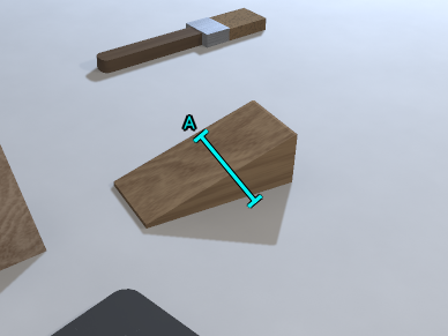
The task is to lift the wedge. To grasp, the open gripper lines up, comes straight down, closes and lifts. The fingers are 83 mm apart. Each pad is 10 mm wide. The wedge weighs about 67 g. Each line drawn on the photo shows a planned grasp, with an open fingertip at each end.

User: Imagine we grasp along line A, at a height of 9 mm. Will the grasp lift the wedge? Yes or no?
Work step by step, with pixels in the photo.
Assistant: Open fingertips: (200, 135) and (254, 201)
Way in: clear.
The fingers overlap it by 19 mm from their tips.
Width at the pads: 51 mm
Once gripped, the pads press on it about 5° from head-on.
Weight: about 67 g
Center of mass: (223, 162), 2 mm horizontally from the middle of where it's gripped
The pads can hold that.
Answer: Yes
